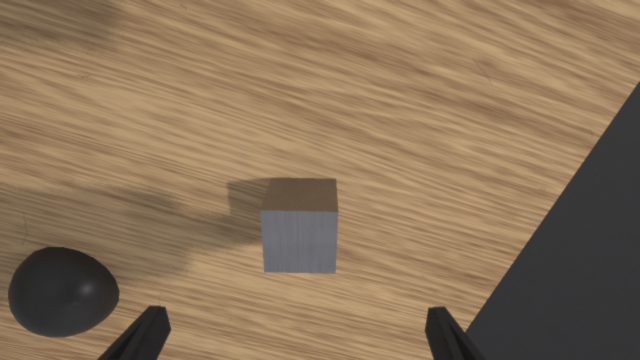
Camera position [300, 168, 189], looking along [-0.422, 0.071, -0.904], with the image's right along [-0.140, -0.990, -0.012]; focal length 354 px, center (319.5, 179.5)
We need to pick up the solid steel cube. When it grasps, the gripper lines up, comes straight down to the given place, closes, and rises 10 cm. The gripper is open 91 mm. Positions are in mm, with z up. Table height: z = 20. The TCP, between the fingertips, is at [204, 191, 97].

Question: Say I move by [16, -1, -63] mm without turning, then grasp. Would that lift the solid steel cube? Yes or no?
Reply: Yes

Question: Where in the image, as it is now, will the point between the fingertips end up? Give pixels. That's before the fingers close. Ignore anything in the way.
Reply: [301, 195]

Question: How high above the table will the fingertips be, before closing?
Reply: 14 mm
